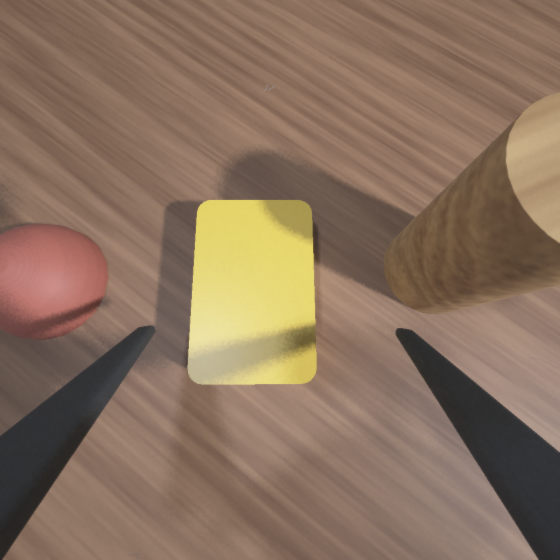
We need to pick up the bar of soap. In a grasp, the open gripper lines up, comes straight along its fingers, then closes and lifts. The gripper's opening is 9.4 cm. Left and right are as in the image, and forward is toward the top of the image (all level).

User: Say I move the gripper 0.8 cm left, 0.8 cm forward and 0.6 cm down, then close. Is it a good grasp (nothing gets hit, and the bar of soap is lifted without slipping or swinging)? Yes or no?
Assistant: No
